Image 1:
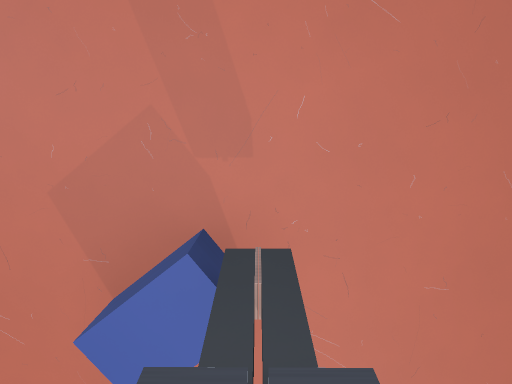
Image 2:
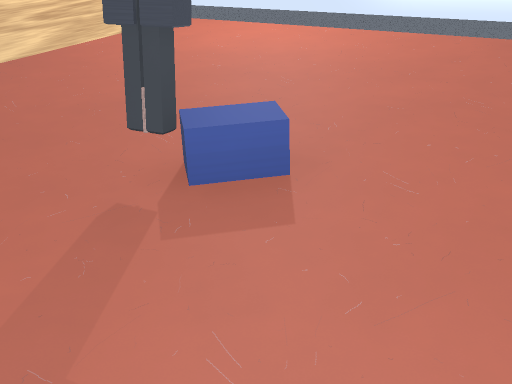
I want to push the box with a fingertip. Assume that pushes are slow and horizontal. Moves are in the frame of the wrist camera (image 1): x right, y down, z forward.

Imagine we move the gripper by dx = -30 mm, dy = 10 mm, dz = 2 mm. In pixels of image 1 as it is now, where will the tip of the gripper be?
(187, 284)

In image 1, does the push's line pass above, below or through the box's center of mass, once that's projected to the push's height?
Above it

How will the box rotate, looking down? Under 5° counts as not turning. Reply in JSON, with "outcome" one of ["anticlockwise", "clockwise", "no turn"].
{"outcome": "anticlockwise"}
